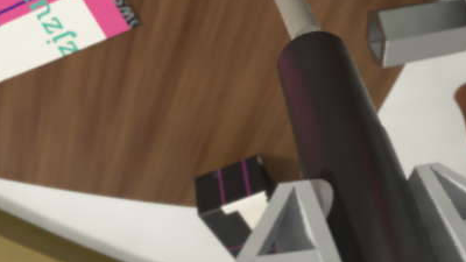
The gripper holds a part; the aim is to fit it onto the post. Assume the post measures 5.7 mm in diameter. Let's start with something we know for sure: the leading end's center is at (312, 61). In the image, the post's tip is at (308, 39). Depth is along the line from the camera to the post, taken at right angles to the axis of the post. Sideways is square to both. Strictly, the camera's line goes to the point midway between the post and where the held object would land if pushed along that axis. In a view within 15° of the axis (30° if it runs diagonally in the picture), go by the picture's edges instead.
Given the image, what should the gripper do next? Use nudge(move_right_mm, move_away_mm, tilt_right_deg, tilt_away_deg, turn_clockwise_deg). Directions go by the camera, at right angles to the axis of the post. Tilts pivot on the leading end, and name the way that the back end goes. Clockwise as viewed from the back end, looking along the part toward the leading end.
nudge(0.9, 1.1, 2, 3, 0)
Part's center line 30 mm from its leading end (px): (359, 201)
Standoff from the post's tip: 7.4 mm
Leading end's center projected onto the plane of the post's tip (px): (301, 36)
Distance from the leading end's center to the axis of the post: 1.5 mm
